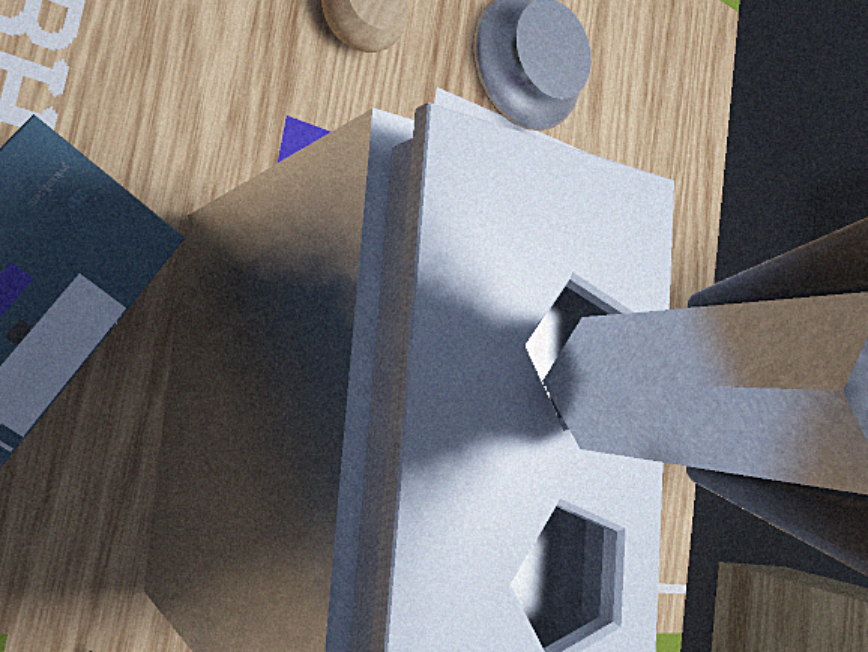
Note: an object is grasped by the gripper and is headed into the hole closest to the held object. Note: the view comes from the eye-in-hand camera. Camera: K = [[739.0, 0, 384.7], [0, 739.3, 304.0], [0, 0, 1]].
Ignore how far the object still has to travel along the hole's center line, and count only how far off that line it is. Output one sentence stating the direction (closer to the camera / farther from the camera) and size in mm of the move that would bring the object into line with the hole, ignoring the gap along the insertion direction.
Move it 3.5 mm farther from the camera.
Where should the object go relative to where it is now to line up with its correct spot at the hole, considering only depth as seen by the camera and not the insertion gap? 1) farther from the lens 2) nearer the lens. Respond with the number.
1
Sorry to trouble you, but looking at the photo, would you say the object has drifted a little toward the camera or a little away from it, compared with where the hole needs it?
toward
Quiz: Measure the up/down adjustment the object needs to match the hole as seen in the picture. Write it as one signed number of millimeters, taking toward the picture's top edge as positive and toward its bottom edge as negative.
+5.2 mm
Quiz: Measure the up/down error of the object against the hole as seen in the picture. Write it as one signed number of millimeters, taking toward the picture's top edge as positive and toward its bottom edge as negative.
-5.2 mm
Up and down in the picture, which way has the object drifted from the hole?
Down
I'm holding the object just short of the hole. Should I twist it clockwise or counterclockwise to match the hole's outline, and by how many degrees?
Clockwise, 2 degrees.
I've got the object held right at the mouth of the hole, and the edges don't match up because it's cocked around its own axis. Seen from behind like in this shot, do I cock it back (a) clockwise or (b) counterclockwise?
a
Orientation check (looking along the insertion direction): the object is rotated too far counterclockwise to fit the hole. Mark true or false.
True
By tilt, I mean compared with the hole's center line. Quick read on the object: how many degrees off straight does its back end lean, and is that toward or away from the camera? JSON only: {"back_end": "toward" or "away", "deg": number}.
{"back_end": "toward", "deg": 6}
